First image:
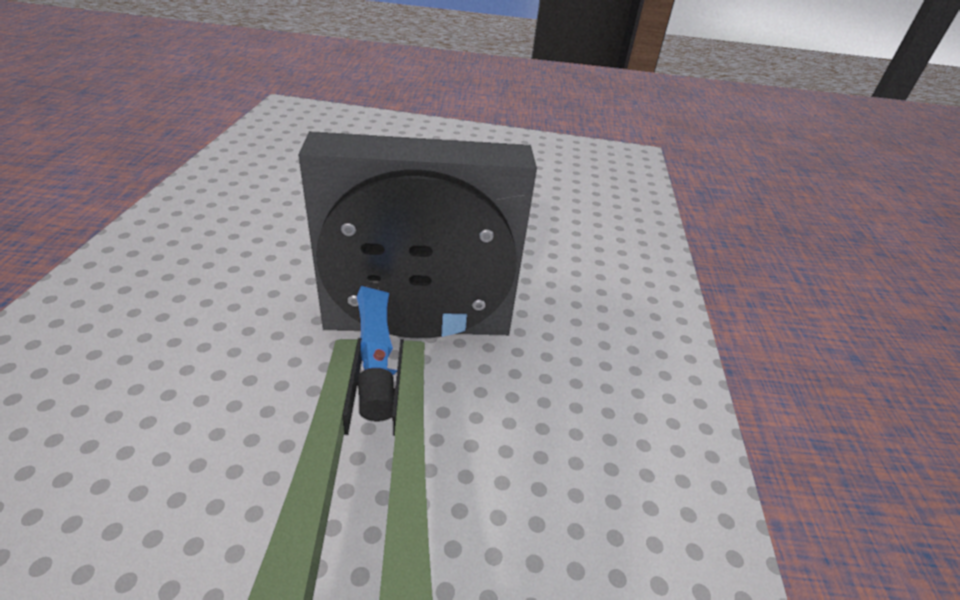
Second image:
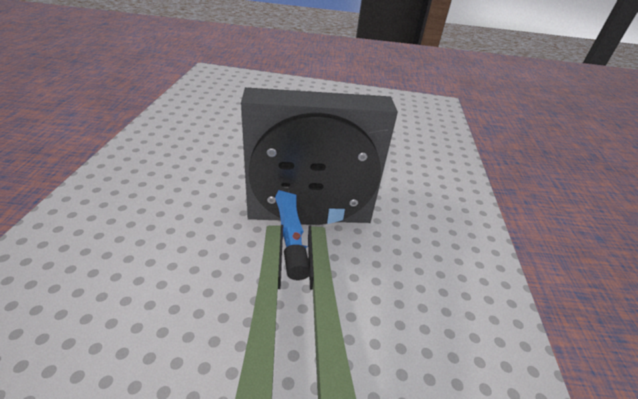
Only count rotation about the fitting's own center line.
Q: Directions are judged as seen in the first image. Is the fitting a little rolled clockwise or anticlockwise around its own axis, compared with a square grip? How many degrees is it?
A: clockwise, 21.0 degrees
